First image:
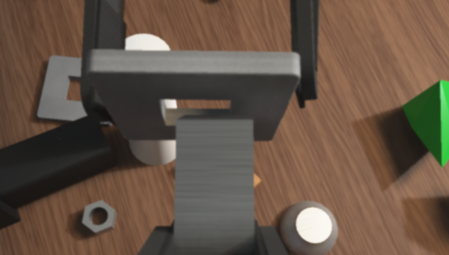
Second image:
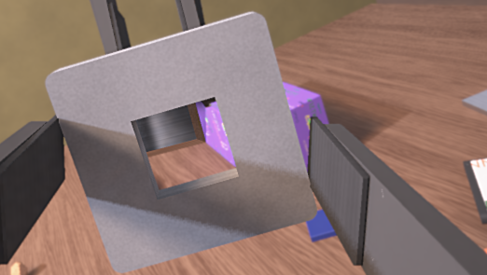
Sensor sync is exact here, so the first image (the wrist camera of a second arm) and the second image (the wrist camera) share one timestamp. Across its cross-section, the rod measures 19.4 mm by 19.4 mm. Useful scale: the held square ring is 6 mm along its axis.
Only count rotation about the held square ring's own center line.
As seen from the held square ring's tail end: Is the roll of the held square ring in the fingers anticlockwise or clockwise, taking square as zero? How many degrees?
anticlockwise, 17 degrees

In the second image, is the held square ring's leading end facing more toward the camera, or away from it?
away

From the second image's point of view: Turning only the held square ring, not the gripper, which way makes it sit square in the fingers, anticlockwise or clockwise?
clockwise
